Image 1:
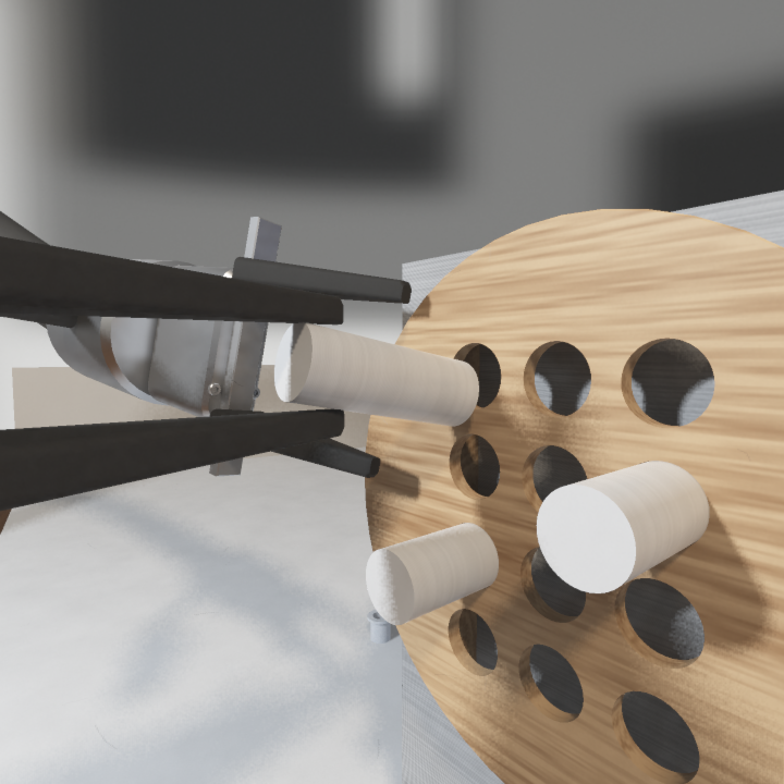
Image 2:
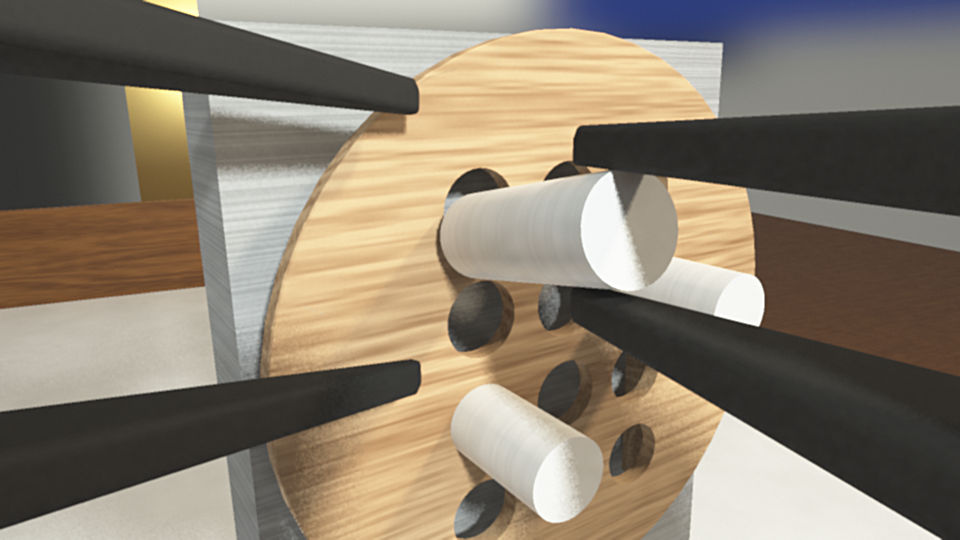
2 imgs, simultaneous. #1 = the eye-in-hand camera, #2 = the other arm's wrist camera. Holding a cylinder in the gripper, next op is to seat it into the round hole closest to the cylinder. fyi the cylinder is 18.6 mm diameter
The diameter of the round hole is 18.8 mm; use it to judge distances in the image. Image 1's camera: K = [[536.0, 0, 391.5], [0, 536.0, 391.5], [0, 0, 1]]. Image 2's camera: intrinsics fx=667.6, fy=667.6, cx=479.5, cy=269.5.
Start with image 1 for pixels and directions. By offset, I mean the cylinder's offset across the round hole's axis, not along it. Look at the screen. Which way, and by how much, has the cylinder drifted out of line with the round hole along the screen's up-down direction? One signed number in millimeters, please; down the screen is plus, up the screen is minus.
+4.6 mm
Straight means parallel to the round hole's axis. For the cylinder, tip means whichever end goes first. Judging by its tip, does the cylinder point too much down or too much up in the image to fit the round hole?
down
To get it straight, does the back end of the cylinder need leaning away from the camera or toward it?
Toward the camera
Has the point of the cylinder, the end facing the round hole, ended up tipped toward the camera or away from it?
Toward the camera
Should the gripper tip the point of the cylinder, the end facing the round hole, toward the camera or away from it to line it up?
Away from it
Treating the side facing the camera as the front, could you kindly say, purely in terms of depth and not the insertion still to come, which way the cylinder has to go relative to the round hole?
Toward the front
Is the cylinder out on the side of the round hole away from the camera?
Yes
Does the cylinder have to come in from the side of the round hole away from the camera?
Yes
